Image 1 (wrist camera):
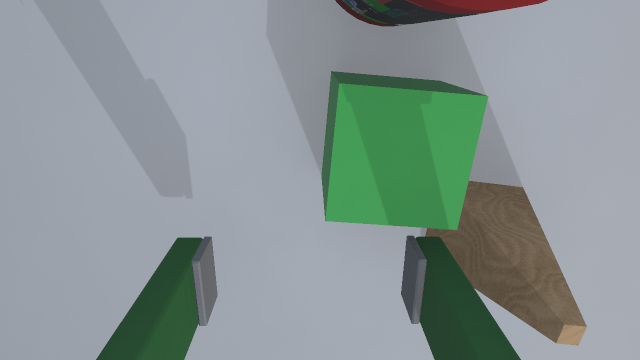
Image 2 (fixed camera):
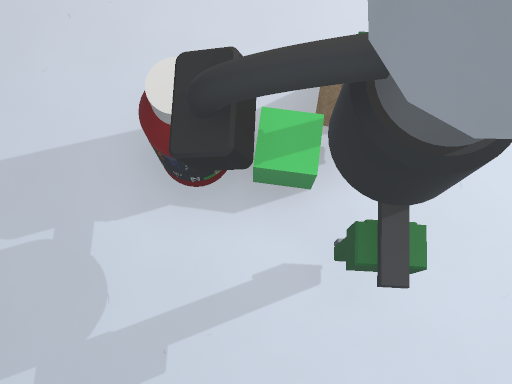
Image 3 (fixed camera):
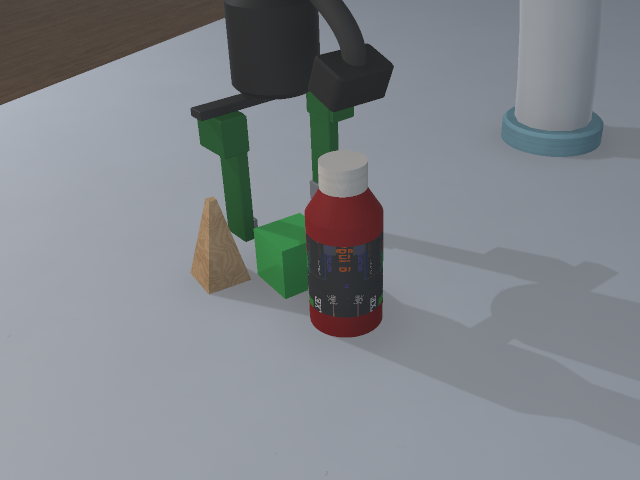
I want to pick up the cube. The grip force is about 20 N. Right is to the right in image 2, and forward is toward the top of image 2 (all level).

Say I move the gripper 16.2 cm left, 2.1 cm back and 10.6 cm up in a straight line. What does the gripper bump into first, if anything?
The cube
